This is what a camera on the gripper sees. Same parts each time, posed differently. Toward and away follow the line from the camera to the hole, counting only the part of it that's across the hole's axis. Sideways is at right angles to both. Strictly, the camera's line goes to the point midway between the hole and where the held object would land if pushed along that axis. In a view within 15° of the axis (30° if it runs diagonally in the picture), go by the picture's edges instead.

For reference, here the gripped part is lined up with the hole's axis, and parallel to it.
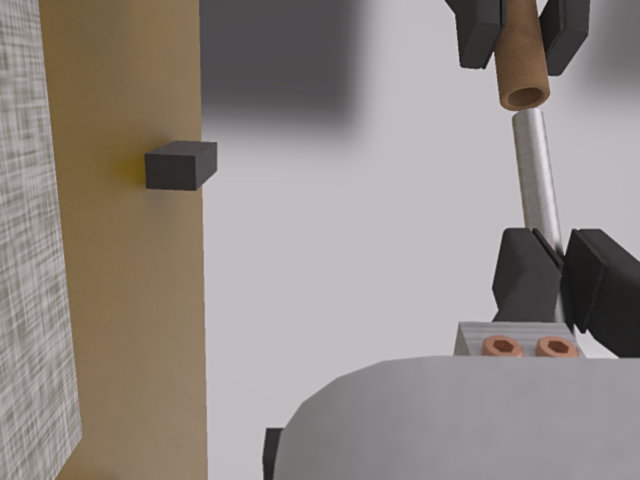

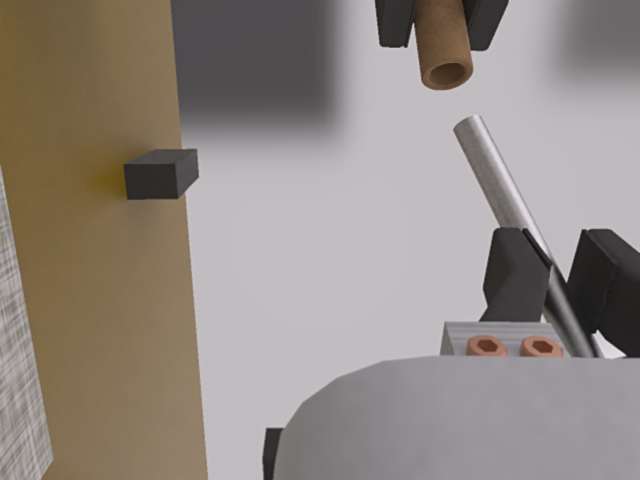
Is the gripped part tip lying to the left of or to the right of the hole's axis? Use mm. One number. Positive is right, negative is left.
3.0
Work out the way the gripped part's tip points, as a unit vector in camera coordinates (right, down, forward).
[-0.32, -0.89, 0.33]

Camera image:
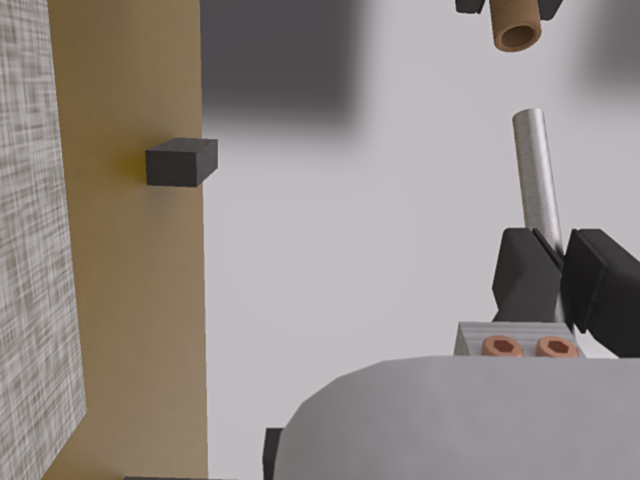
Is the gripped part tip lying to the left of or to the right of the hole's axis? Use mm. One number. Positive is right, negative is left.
-0.1
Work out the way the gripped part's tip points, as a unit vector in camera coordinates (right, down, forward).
[0.02, -0.94, 0.33]

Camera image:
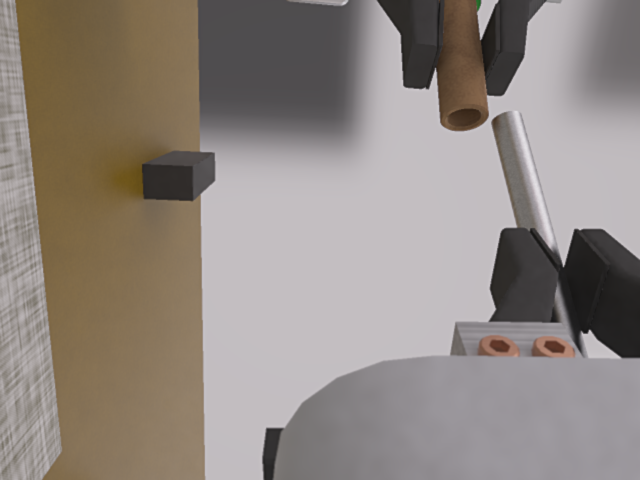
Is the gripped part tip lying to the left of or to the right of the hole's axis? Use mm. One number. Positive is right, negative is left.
10.6
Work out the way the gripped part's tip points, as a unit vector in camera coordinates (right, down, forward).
[-0.10, -0.93, 0.36]

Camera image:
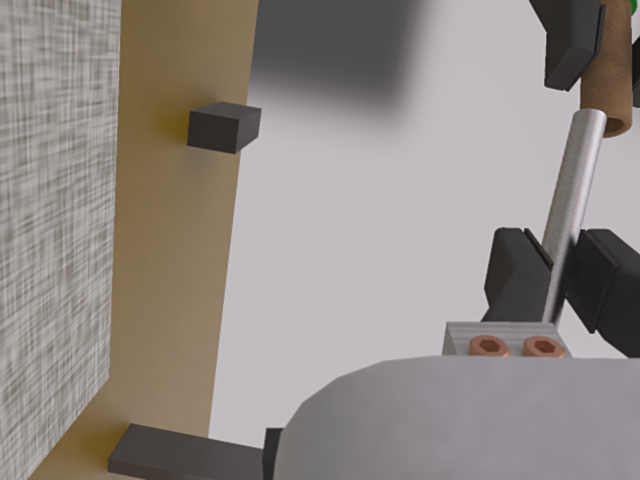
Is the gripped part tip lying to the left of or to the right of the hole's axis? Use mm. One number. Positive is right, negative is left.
-3.7
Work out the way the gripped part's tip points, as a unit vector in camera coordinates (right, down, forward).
[0.33, -0.92, 0.23]

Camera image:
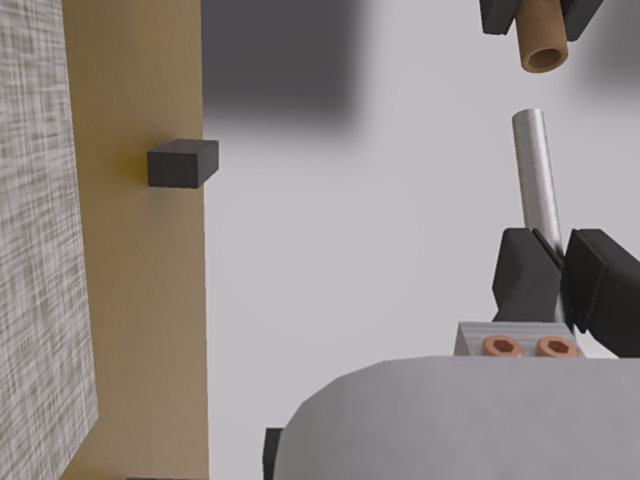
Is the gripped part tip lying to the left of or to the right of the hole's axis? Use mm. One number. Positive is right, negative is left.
-6.4
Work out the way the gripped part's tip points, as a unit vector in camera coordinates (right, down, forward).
[0.02, -0.94, 0.34]

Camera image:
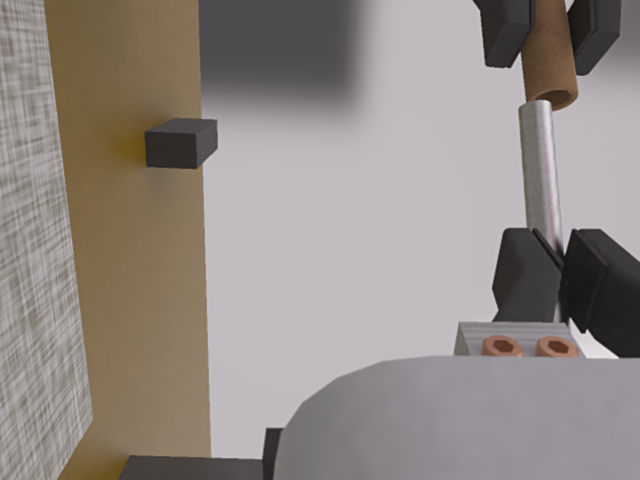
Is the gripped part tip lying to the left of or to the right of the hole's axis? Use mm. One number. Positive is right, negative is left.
-4.3
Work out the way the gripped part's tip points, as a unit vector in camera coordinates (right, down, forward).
[0.02, -0.98, 0.22]

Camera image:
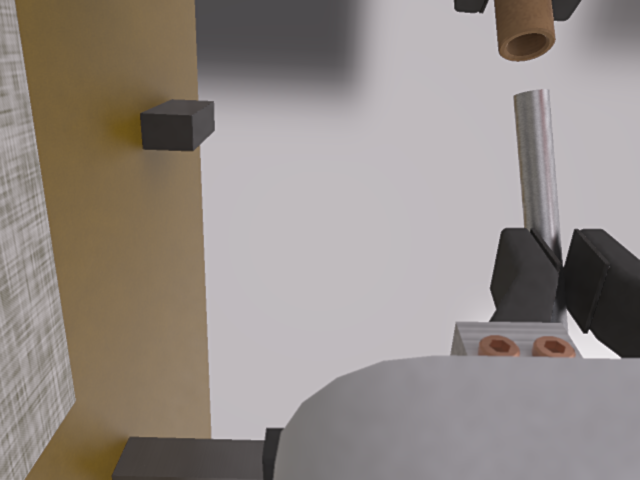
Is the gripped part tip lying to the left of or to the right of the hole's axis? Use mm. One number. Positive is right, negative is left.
-0.1
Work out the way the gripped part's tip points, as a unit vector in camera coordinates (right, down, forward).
[-0.11, -0.99, -0.07]
